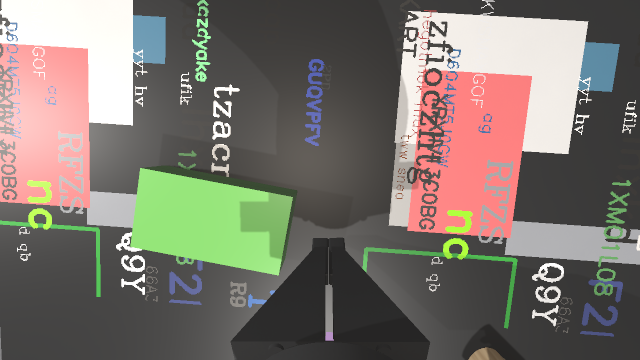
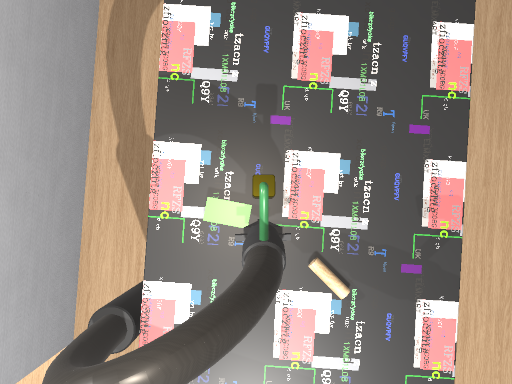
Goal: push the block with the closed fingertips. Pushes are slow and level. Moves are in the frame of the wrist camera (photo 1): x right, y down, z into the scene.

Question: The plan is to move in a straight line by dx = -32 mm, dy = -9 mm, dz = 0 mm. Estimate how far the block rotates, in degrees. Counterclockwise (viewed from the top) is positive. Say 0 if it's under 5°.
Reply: 0

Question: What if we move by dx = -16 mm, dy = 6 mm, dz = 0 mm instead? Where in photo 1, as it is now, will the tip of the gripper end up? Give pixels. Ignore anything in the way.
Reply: (300, 252)

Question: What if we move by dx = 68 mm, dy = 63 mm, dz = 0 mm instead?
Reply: (443, 350)
